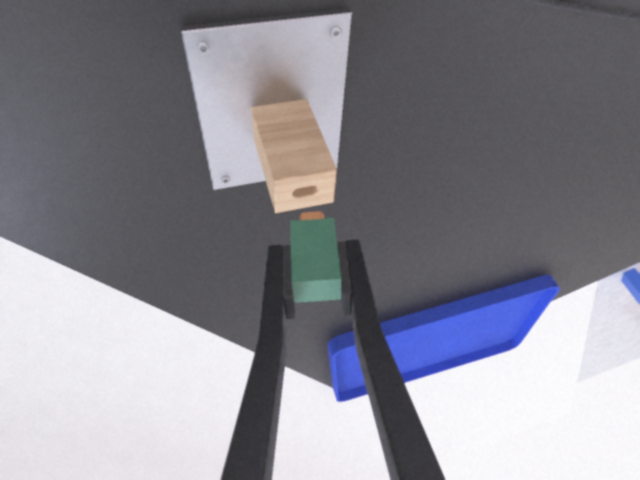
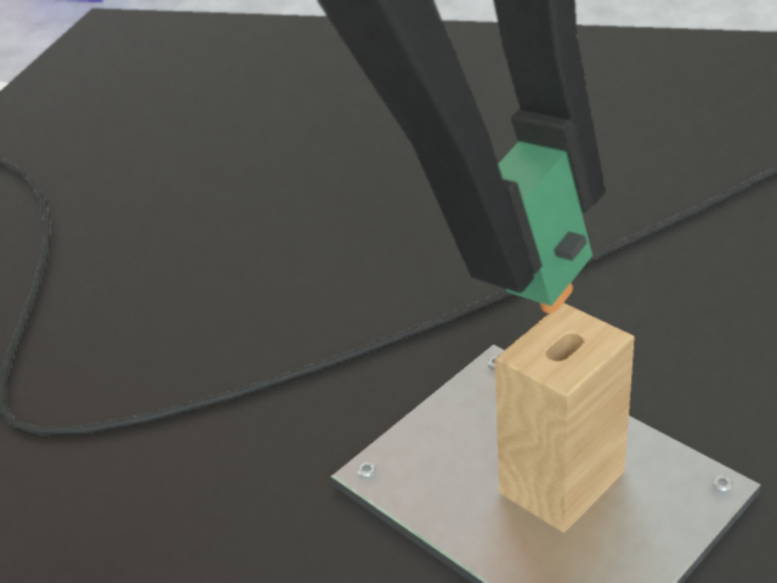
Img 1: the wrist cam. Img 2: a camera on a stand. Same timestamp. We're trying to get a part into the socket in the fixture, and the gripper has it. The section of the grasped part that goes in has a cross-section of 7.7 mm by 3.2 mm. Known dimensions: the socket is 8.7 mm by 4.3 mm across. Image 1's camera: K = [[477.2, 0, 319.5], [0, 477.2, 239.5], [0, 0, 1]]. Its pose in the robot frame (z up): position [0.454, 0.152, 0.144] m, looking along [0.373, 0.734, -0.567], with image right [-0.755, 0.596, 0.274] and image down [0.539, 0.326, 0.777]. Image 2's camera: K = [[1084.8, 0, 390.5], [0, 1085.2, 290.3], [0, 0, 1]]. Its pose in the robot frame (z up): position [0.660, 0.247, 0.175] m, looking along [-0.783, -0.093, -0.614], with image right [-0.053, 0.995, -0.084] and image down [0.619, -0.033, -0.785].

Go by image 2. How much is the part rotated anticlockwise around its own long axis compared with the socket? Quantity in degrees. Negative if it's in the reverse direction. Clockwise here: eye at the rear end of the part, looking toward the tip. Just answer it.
3
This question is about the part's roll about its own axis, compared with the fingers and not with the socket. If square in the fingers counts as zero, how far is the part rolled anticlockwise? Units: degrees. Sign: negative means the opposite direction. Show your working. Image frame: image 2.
Across its tip, its midline runs from (549,296) to (564,301)
Square in the fingers, that would run from (549,296) to (564,301)
So it's rolled about 0°
=> 0
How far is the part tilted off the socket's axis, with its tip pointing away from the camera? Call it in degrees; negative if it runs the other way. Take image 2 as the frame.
7
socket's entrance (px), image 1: (305,192)
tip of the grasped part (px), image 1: (311,215)
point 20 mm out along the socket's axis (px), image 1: (322,238)
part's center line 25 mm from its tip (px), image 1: (316,277)
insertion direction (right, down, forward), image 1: [-0.27, -0.78, 0.57]
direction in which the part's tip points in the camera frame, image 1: [-0.06, -0.73, 0.68]
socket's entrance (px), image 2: (564,345)
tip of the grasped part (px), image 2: (557,298)
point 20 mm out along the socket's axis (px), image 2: (566,258)
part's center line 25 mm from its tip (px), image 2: (525,193)
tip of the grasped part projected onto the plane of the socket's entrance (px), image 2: (556,345)
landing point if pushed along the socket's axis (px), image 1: (302,190)
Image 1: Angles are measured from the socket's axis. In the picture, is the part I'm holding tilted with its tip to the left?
No
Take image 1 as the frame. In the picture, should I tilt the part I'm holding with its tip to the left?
Yes
